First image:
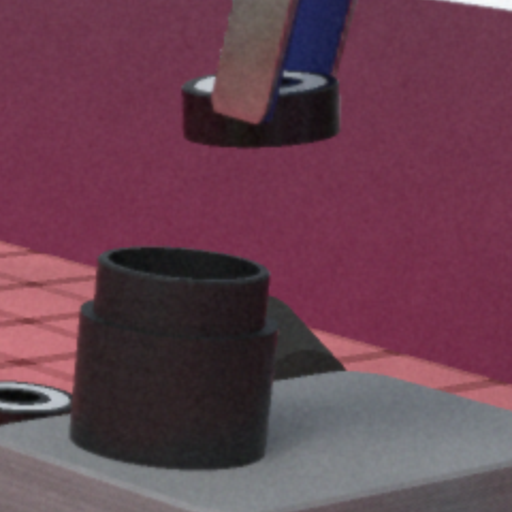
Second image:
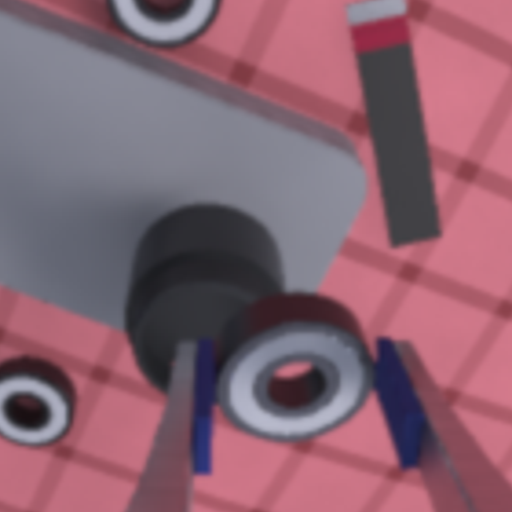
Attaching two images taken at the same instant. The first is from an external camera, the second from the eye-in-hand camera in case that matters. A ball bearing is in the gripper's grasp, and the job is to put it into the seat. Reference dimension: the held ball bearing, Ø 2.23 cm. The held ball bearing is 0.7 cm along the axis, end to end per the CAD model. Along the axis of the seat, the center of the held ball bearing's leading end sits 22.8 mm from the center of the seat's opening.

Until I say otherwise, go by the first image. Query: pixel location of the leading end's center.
(261, 132)

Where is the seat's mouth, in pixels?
(184, 263)

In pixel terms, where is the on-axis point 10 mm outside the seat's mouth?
(190, 197)

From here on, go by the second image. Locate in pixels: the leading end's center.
(289, 354)

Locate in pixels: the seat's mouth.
(206, 347)

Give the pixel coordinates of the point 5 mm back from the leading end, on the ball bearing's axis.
(294, 376)

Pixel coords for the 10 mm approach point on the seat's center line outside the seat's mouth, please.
(206, 381)

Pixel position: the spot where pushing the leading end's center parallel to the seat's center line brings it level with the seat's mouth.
(278, 278)

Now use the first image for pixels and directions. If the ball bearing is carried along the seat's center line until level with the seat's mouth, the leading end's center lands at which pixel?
(245, 289)

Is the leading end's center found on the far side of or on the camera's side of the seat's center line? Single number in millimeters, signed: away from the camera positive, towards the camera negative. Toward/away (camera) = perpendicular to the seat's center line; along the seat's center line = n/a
-15.7

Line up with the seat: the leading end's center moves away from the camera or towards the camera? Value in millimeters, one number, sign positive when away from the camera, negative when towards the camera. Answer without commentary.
15.7

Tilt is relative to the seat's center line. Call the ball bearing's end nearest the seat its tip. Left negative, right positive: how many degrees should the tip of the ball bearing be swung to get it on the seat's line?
-7.0°

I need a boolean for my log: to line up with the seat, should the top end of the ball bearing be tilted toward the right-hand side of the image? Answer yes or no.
yes

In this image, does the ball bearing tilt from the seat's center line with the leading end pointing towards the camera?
no

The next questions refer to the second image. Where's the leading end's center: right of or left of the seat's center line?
right

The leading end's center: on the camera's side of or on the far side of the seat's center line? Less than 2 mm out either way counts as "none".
camera's side
